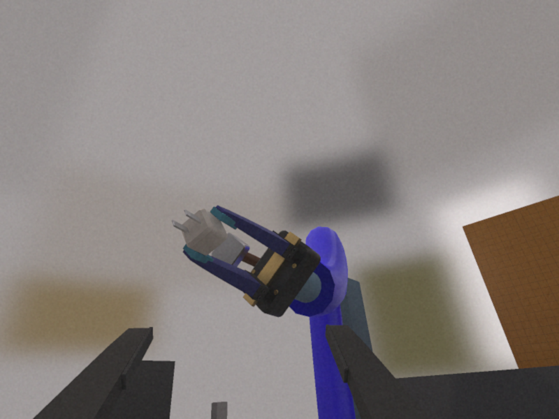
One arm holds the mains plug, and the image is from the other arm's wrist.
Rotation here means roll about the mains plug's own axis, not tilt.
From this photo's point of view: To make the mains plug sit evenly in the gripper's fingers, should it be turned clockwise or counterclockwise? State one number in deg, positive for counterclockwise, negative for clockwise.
18

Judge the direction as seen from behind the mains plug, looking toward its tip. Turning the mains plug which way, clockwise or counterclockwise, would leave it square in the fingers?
clockwise
